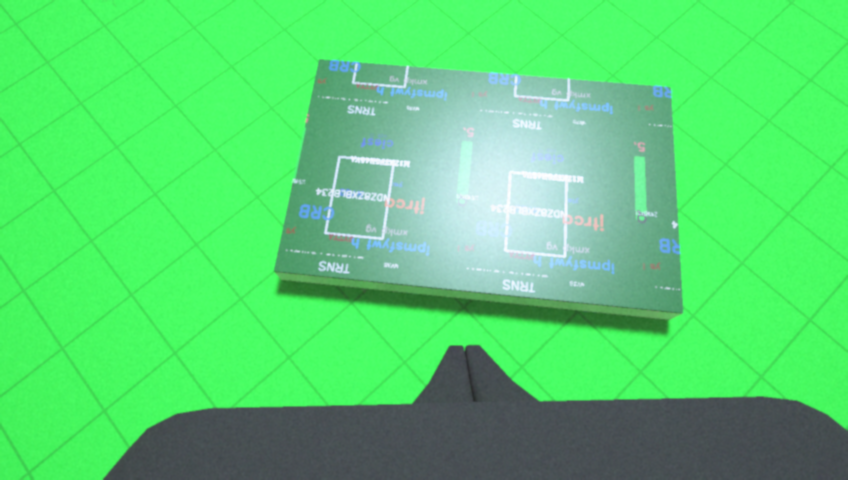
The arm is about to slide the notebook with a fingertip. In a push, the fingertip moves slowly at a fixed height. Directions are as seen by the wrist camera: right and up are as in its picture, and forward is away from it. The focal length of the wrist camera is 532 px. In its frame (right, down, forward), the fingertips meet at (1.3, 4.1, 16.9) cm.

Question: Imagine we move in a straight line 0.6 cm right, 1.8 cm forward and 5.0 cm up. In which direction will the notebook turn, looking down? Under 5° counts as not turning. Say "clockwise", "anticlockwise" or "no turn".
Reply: no turn

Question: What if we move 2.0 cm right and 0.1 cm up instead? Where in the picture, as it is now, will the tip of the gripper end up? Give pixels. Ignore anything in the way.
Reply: (527, 365)

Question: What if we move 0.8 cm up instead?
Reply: (464, 342)
